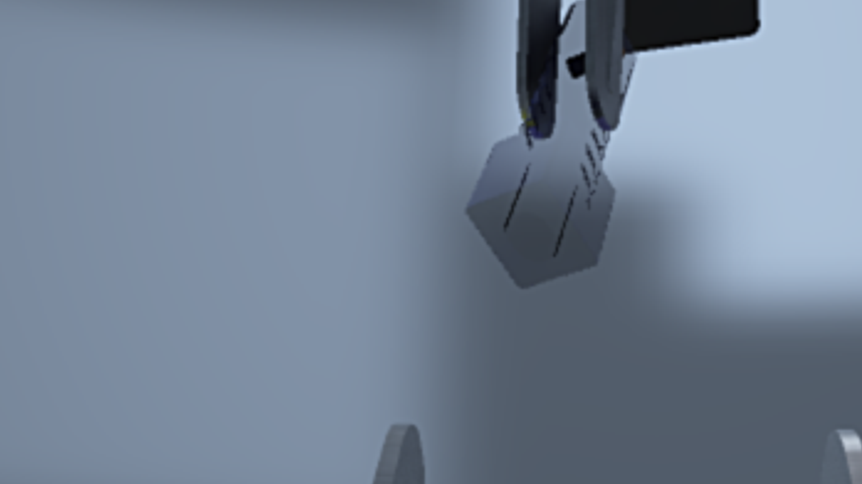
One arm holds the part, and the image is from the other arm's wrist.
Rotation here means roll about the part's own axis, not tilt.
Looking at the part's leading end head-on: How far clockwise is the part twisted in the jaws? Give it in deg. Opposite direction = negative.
-15

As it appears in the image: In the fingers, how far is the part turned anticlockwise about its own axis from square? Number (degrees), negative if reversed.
15

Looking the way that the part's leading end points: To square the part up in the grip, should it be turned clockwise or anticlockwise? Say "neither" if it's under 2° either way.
anticlockwise

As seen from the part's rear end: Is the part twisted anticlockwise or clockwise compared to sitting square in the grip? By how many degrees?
clockwise, 15°
